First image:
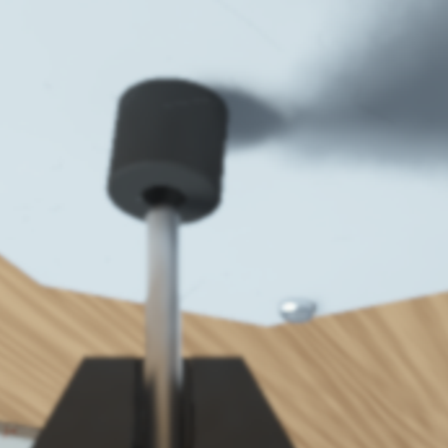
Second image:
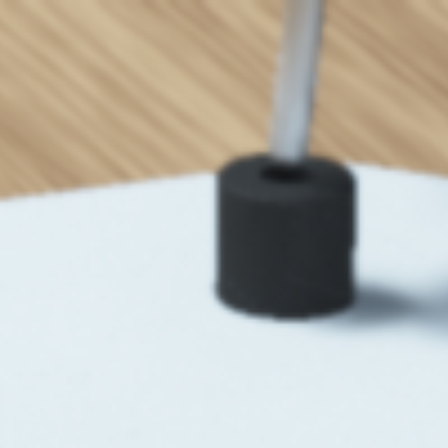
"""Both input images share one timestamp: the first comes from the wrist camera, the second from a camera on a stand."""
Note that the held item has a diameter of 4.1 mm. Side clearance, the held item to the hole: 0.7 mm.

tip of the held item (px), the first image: (163, 207)
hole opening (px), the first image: (163, 197)
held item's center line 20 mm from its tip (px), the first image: (163, 355)
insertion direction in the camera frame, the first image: [0.09, -0.89, 0.44]
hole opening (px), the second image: (287, 174)
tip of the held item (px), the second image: (286, 166)
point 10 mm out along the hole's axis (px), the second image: (289, 79)
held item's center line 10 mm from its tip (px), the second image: (297, 72)
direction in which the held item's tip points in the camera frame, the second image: [-0.15, 0.86, 0.49]
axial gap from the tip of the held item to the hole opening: 1.1 mm
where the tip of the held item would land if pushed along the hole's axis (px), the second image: (286, 176)
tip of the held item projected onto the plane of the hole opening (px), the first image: (163, 200)

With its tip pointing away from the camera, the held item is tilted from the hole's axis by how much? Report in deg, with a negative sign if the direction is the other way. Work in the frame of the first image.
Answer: 1

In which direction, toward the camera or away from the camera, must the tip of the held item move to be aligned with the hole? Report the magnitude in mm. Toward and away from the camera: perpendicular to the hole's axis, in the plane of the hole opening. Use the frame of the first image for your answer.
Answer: 0.7 mm toward

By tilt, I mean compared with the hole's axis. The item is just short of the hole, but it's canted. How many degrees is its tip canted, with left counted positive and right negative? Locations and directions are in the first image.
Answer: +5°

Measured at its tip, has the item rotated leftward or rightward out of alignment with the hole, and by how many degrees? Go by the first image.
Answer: Leftward, 5°
